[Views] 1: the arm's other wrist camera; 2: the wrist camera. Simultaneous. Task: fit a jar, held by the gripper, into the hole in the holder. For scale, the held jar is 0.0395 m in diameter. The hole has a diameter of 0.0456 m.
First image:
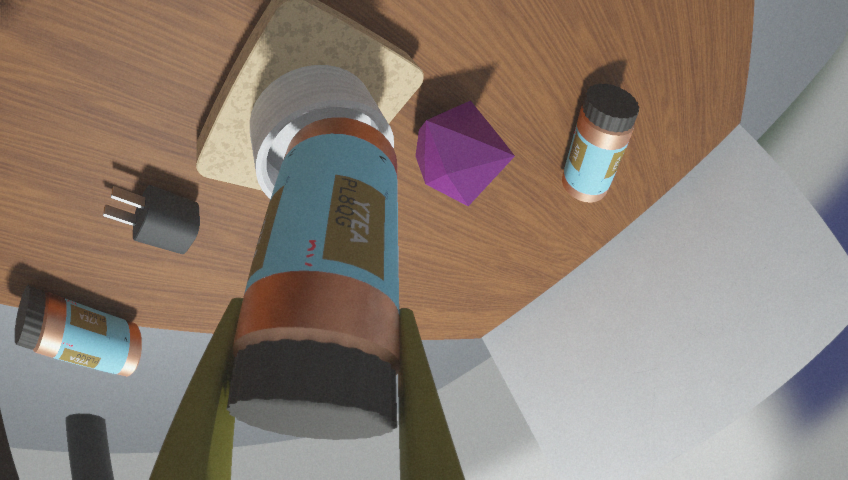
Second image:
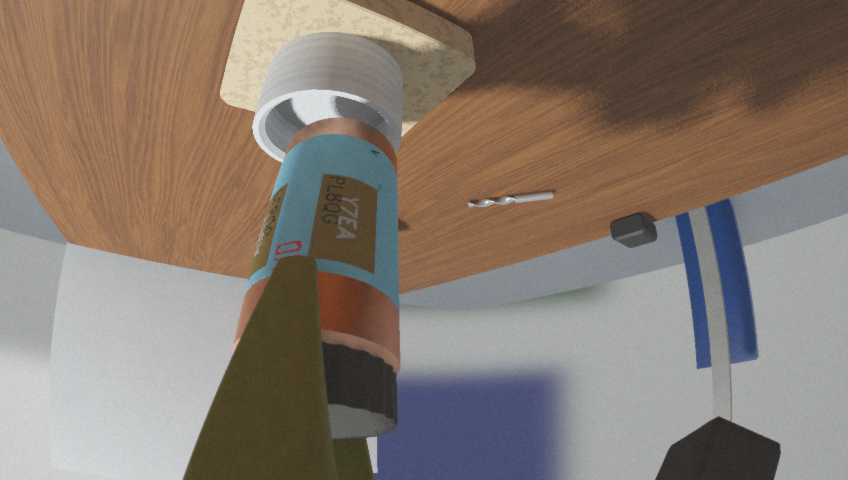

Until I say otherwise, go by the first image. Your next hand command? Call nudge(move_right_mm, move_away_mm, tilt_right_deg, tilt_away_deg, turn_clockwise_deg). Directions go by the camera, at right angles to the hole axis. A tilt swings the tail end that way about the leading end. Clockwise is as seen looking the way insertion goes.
nudge(-4.8, 4.6, 20, 9, 0)
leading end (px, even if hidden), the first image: (341, 161)
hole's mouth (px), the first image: (327, 161)
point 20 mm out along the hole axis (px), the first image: (341, 198)
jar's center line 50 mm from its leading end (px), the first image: (324, 280)
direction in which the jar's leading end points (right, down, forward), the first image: [-0.05, -0.76, 0.64]
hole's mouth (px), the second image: (326, 138)
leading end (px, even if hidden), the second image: (341, 161)
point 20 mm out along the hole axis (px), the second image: (320, 188)
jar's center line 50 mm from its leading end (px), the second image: (324, 280)
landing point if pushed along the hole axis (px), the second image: (343, 143)
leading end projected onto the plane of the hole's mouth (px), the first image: (335, 148)
